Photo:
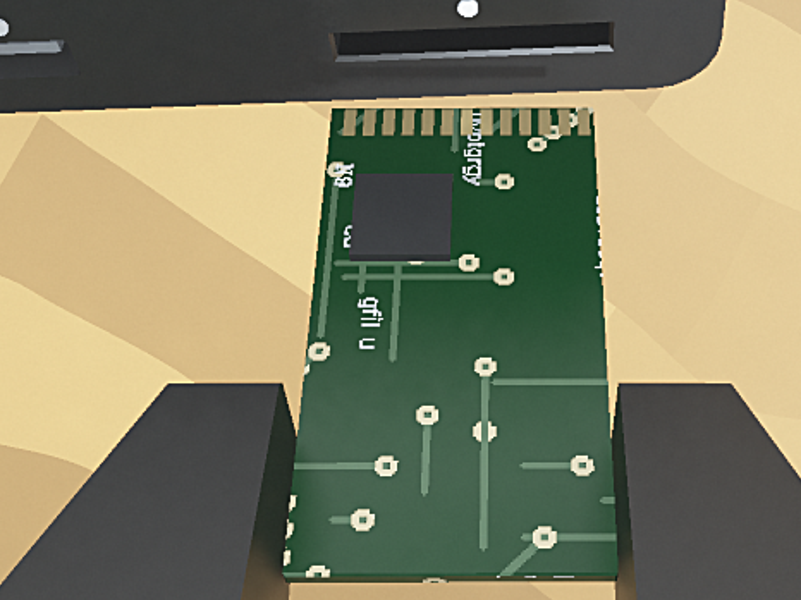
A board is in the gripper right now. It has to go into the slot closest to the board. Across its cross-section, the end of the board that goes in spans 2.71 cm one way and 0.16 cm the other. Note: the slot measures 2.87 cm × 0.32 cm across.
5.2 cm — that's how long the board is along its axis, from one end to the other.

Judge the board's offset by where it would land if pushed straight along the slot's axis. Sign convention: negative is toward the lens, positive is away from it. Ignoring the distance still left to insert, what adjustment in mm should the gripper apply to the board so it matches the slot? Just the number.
-4.2
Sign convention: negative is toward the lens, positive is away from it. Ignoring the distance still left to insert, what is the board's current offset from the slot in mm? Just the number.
4.2
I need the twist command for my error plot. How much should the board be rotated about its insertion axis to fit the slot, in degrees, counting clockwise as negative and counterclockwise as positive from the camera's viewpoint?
3°
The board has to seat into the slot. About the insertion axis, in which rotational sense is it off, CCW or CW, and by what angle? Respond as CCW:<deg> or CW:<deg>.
CW:3
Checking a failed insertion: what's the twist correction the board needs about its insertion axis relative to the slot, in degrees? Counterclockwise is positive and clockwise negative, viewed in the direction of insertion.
3°
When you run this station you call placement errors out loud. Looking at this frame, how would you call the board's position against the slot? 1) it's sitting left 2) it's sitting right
1
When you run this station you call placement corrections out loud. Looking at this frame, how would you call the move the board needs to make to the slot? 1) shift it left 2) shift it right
2
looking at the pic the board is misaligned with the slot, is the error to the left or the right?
to the left
